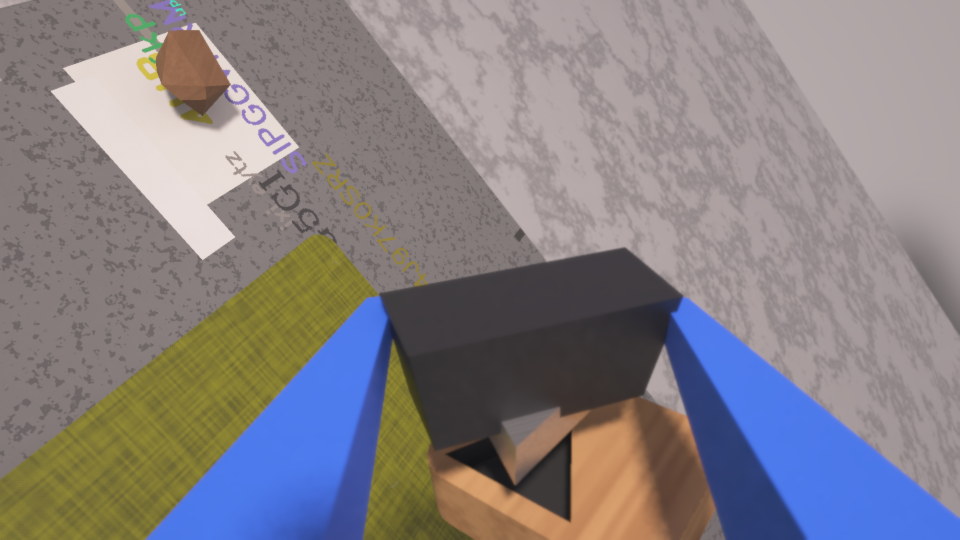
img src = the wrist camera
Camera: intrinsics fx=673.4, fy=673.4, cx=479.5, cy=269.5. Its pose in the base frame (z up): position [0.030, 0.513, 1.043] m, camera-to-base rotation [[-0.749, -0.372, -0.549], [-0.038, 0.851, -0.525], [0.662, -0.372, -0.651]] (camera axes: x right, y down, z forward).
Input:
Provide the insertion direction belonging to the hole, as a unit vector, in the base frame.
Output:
[-0.68, 0.41, -0.61]

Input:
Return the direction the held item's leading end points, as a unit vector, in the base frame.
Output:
[-0.60, 0.48, -0.65]

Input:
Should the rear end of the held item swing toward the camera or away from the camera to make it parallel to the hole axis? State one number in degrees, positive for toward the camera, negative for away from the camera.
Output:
4

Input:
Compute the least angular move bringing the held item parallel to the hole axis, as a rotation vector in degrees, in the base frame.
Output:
[-1, 5, 5]

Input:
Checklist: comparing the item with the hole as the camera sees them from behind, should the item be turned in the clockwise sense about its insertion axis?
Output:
No

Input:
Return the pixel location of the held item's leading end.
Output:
(525, 421)

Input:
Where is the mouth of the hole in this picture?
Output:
(528, 456)

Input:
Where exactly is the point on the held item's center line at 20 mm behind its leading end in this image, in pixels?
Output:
(528, 341)

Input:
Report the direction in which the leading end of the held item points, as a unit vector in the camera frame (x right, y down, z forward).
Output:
[0.00, 0.87, 0.50]

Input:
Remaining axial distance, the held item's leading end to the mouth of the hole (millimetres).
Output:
10.7 mm

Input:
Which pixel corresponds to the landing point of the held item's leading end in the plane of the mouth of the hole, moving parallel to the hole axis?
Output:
(528, 456)
